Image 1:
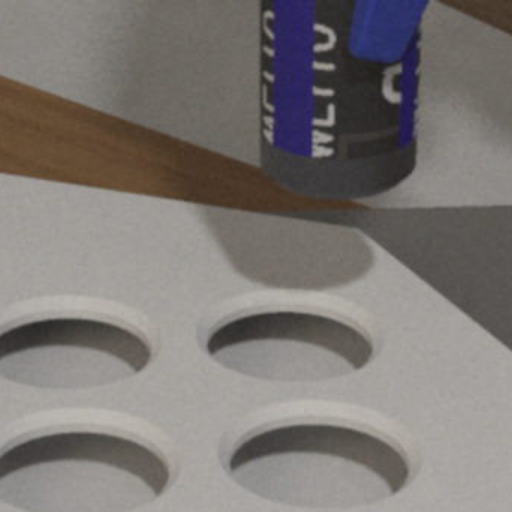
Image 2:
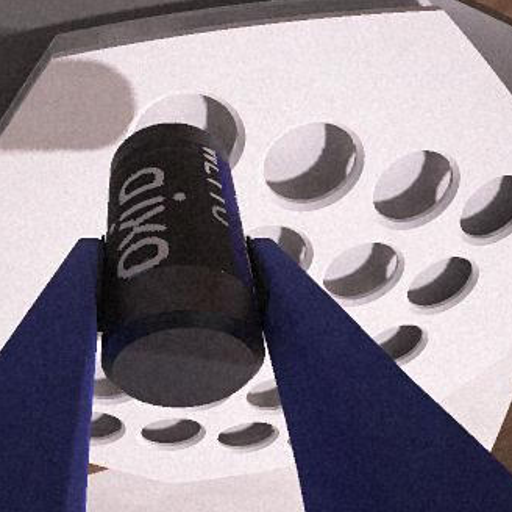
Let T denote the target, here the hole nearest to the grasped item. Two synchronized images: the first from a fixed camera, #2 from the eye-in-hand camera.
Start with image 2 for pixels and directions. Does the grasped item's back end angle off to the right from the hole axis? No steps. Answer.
no

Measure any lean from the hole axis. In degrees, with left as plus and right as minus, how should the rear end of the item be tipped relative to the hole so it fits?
-3°

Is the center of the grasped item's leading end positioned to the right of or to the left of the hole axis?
left

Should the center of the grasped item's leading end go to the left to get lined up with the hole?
no

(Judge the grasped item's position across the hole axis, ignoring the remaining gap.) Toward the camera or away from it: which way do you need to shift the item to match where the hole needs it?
Away

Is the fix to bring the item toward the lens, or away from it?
Away from the lens, 12.2 mm.

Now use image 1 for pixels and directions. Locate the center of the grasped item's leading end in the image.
(337, 172)

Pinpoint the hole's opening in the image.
(290, 334)

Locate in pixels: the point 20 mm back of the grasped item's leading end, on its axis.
(339, 67)

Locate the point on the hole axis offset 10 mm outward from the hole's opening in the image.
(292, 286)

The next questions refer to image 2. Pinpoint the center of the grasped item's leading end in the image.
(169, 168)

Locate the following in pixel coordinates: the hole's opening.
(186, 143)

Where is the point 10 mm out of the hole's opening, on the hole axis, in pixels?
(190, 163)

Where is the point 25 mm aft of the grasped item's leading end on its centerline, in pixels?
(175, 240)

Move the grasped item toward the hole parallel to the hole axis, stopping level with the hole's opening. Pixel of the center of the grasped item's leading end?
(160, 111)

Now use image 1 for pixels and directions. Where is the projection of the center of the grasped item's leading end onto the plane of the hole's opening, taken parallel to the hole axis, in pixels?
(330, 306)

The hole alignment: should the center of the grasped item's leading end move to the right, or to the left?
left

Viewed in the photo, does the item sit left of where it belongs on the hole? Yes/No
No

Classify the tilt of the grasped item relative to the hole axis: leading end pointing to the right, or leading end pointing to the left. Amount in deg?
2° right

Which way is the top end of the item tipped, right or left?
It's tipped left.

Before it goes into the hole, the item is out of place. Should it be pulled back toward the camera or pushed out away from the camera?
Pulled back

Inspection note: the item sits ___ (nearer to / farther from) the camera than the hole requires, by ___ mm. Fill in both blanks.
Farther from, 11.3 mm

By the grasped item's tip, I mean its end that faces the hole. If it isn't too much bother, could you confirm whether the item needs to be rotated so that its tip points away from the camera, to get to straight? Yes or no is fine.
Yes

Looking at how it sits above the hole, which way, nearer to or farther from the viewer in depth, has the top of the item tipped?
Away from the viewer
